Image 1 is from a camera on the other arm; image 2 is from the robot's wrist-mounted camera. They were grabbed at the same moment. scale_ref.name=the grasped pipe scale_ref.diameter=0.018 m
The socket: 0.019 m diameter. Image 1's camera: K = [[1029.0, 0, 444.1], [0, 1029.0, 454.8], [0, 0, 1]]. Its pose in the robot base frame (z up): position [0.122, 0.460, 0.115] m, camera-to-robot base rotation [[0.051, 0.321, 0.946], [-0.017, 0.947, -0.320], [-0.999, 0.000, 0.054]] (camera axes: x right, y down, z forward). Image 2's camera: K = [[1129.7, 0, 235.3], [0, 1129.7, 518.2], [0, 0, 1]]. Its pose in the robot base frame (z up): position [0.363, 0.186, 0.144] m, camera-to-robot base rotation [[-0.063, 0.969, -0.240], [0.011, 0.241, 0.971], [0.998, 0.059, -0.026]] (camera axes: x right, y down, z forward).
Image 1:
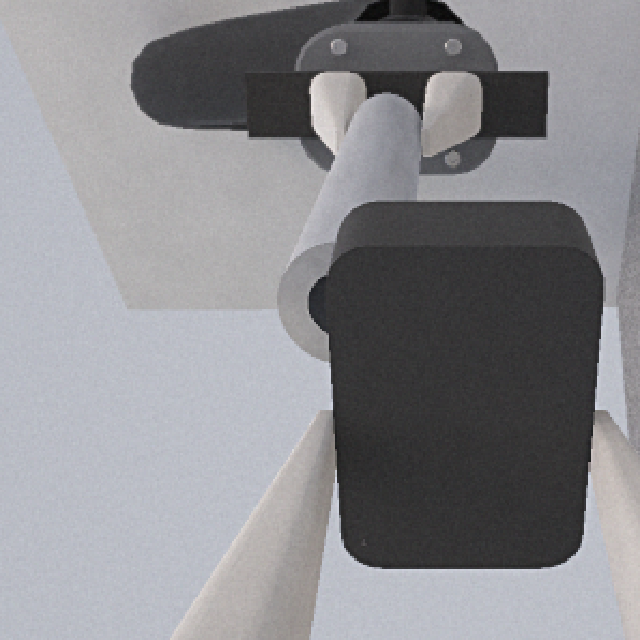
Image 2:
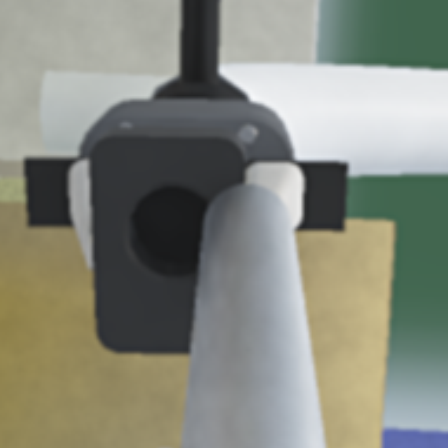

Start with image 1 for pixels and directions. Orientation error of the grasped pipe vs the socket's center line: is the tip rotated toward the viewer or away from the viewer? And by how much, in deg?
Toward, 4°

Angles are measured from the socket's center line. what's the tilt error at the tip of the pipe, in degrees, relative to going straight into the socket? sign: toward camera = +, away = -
+4°
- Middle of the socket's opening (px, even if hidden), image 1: (453, 341)
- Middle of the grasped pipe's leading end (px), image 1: (342, 304)
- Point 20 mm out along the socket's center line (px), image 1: (452, 284)
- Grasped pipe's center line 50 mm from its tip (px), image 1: (365, 212)
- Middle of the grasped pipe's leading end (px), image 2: (248, 228)
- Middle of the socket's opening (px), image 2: (173, 233)
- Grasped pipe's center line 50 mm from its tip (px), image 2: (249, 311)
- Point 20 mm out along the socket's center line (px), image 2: (167, 255)
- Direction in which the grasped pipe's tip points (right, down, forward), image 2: [0.00, -0.50, 0.87]
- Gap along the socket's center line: 6.5 mm
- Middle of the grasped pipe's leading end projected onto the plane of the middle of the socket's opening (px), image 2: (247, 222)
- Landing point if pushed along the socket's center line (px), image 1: (337, 324)

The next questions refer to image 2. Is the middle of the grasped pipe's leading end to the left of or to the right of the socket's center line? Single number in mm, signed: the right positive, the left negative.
15.6
